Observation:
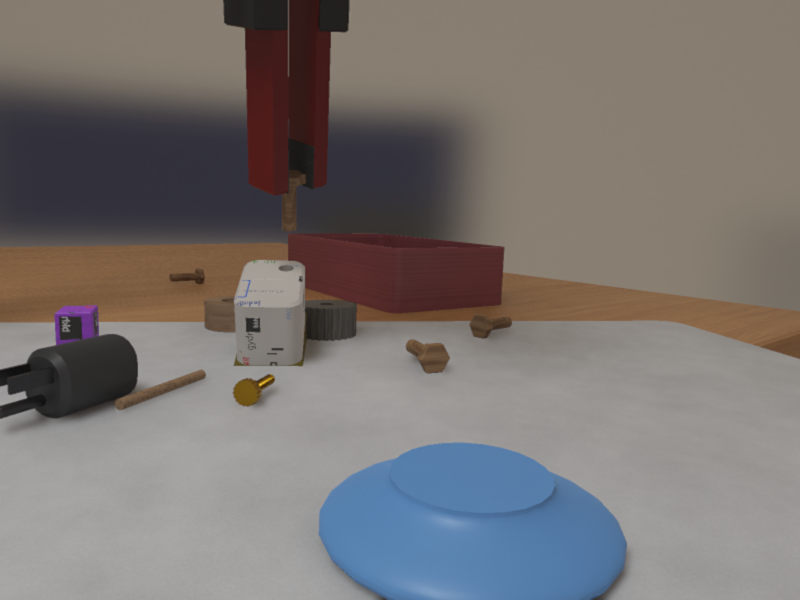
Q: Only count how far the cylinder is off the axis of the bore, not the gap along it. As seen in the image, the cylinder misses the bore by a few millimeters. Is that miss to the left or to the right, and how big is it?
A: To the right, 2 mm

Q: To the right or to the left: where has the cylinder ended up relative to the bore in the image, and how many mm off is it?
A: To the right, 2 mm

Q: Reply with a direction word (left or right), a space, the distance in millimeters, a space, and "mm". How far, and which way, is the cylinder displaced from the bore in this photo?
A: right 2 mm
